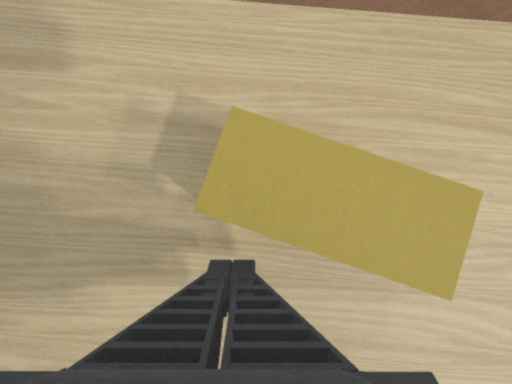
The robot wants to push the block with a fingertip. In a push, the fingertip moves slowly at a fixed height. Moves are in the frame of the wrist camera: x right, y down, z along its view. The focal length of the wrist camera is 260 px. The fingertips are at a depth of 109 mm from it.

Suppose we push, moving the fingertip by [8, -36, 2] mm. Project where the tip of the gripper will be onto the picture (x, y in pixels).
[251, 179]

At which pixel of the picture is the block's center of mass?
[324, 202]

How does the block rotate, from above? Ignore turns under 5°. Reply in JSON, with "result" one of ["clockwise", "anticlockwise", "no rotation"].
{"result": "clockwise"}

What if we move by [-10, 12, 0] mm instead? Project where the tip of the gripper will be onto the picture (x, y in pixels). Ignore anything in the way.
[208, 294]

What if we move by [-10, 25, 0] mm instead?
[209, 325]

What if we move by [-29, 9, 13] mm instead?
[174, 276]

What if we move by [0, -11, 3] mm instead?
[233, 238]

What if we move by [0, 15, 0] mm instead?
[232, 300]

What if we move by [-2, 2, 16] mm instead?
[232, 260]
